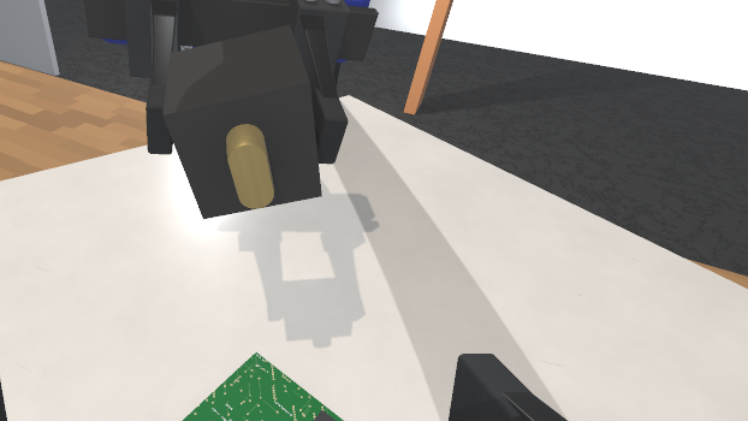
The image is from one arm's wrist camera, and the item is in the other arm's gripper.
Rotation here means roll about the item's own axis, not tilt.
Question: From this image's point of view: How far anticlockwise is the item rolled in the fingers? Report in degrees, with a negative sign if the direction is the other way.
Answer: 18.5
